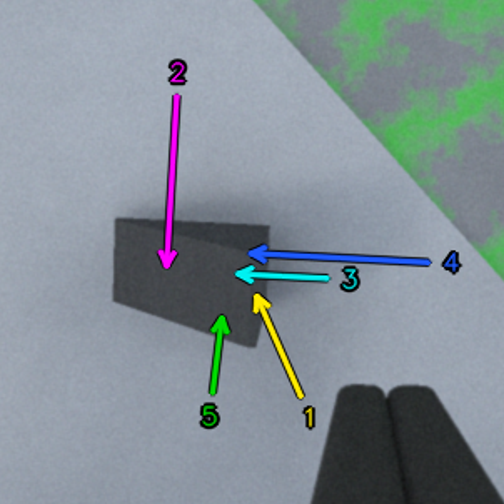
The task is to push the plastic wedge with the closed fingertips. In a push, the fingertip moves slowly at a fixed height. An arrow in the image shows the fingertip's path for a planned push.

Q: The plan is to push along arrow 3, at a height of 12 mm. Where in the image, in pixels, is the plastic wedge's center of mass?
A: (207, 274)

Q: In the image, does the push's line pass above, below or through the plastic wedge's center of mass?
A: Through it

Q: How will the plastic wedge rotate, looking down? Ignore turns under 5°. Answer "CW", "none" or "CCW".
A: none
